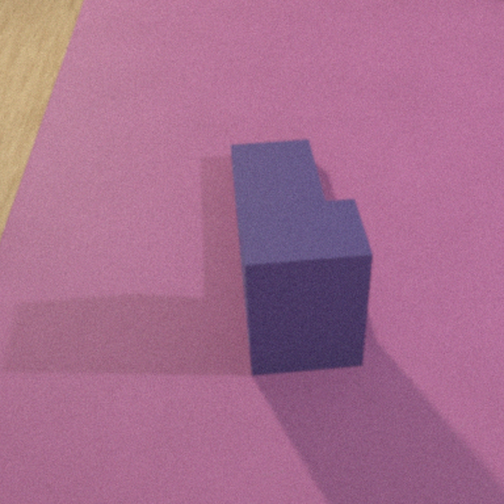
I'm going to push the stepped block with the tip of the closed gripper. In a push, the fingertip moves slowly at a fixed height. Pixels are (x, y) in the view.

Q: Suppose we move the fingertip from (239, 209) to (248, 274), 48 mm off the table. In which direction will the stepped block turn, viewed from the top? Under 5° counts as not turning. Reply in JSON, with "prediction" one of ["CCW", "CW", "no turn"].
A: {"prediction": "CCW"}
